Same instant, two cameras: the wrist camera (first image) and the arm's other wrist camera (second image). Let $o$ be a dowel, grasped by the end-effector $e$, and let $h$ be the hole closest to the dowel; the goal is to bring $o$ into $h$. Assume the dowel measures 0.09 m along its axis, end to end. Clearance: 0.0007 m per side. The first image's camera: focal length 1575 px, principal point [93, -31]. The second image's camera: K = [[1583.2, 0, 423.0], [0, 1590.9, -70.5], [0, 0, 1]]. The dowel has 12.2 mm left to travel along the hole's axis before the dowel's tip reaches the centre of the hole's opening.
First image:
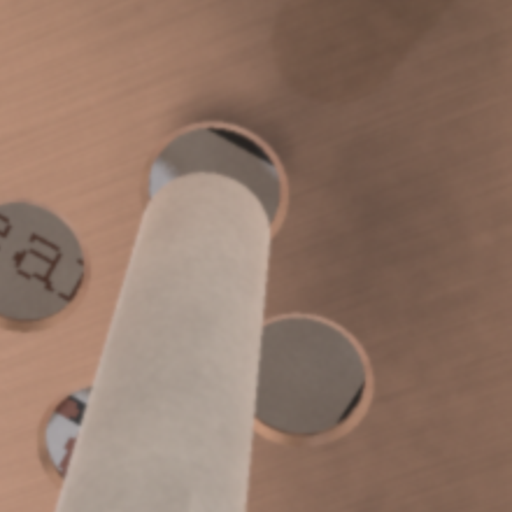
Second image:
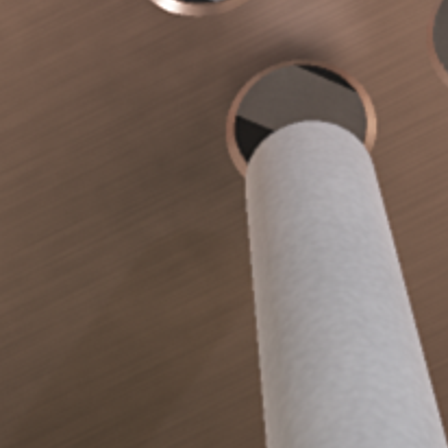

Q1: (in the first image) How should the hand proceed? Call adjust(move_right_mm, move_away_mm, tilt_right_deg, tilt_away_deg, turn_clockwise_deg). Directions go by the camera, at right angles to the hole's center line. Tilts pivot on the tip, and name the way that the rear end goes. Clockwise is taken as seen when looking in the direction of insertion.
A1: adjust(0.0, 0.3, 0, 0, 0)
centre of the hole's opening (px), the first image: [213, 192]
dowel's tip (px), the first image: [205, 233]
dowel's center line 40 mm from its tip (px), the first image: [167, 432]
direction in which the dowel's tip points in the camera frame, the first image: [0.14, -0.23, 0.96]
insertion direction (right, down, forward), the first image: [0.14, -0.22, 0.96]
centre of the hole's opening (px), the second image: [301, 130]
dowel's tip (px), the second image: [310, 181]
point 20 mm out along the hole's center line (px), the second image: [316, 214]
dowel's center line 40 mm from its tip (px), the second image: [348, 405]
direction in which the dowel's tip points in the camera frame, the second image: [-0.14, -0.28, 0.95]
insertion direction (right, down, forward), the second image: [-0.14, -0.29, 0.95]
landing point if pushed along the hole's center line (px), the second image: [301, 132]
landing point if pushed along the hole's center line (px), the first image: [213, 190]
